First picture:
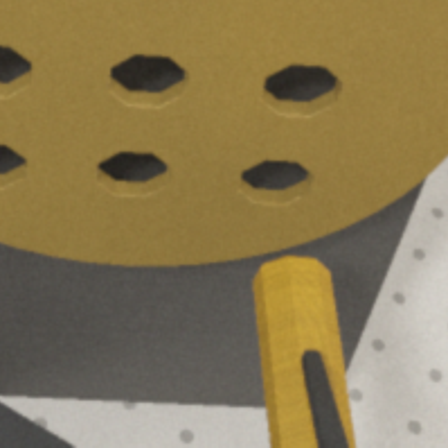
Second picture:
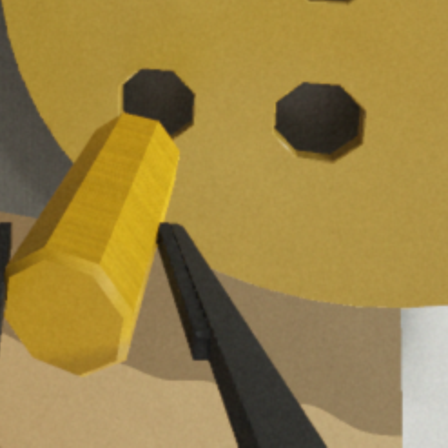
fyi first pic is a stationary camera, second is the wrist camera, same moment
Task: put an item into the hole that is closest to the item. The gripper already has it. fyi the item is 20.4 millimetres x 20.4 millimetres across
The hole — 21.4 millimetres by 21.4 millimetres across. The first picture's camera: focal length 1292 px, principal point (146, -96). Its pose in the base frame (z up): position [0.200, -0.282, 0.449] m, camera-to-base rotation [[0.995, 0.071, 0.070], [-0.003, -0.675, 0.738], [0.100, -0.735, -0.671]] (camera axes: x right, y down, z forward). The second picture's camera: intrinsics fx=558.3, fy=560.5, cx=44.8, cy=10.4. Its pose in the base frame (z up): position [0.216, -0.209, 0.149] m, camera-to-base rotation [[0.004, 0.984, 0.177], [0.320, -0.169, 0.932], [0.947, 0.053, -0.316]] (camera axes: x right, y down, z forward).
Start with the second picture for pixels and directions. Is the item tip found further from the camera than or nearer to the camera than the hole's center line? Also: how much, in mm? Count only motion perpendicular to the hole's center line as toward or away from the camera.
further, 2 mm
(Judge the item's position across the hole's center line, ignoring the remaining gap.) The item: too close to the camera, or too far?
Too far
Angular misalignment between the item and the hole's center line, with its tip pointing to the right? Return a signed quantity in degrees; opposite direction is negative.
0.7
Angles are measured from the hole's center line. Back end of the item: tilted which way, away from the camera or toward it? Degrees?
Away from the camera, 2.4°
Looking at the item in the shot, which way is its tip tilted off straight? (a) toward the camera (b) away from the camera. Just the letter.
a
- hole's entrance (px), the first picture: (275, 183)
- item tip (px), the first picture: (290, 273)
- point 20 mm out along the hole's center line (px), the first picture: (280, 240)
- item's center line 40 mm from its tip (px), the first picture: (308, 410)
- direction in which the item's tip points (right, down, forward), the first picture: [-0.04, -0.69, 0.72]
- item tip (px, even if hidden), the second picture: (135, 153)
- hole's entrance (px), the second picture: (155, 105)
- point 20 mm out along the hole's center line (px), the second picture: (145, 130)
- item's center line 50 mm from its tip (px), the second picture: (74, 289)
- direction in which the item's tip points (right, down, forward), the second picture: [0.34, -0.20, 0.92]
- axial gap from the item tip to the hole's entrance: 30 mm
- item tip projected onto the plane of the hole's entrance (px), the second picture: (152, 112)
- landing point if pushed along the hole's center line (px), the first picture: (282, 185)
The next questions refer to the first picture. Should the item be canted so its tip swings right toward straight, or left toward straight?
Right
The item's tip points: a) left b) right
a
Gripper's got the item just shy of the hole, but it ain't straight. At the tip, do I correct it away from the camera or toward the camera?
Away
